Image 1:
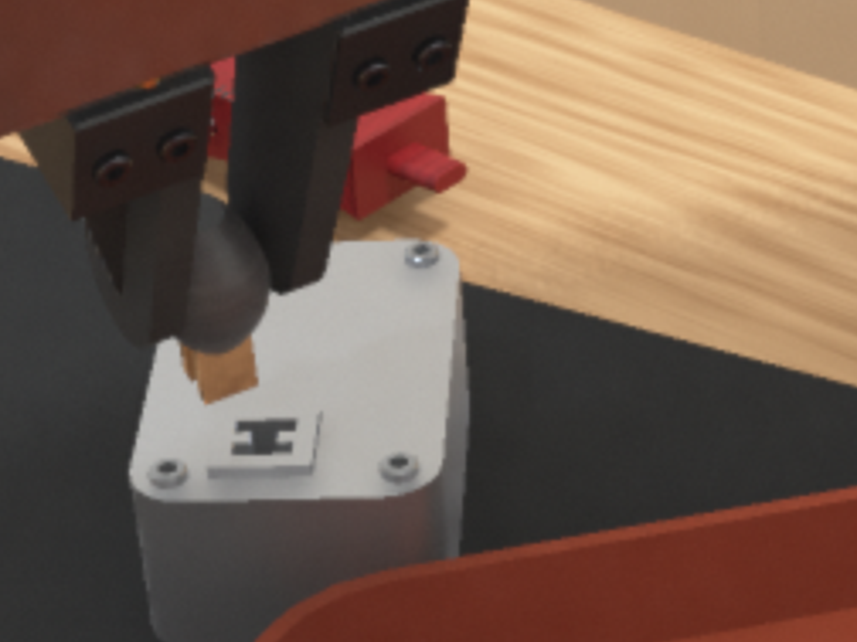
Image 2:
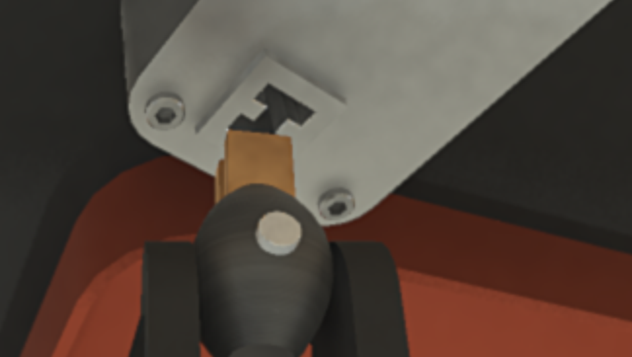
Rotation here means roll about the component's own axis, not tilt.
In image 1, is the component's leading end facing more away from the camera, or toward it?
Away

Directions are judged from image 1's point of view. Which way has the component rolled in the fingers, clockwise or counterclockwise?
Clockwise
